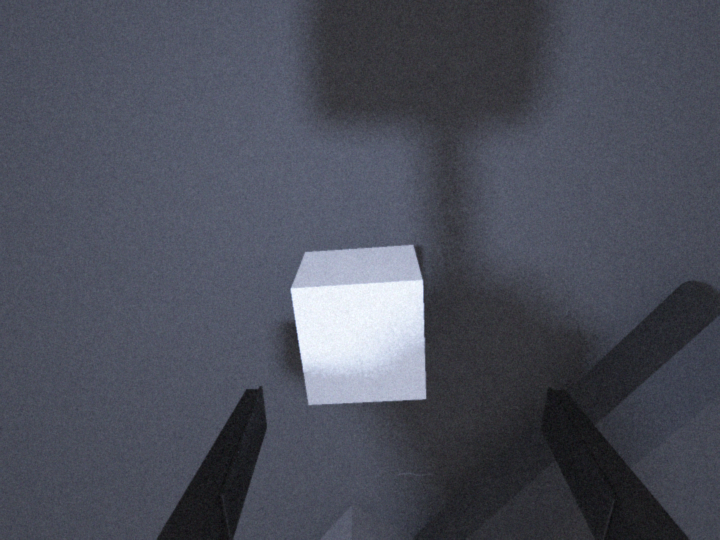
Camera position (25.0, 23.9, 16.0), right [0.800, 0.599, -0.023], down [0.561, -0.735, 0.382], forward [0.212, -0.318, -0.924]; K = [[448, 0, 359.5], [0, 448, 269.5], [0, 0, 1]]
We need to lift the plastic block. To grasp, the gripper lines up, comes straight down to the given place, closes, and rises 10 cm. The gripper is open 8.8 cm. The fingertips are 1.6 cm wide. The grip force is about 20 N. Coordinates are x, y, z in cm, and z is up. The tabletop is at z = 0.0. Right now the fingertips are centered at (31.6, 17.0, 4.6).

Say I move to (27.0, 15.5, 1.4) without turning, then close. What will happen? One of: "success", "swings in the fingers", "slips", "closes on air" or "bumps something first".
bumps something first

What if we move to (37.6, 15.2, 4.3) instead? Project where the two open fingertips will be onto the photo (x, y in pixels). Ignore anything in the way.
(378, 514) and (623, 517)

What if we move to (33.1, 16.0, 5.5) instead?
(281, 471) and (566, 473)

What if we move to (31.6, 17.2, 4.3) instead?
(269, 398) and (545, 399)
